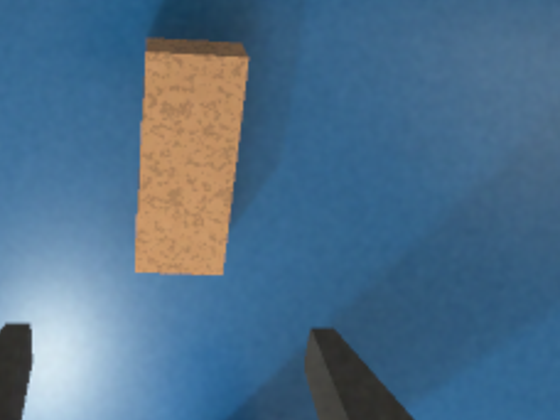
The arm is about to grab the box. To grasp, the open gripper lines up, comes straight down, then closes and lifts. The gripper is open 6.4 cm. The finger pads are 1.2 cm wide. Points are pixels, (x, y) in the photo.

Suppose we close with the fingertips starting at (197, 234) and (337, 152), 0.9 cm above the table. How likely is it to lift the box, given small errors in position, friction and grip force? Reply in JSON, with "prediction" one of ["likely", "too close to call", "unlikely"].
{"prediction": "unlikely"}
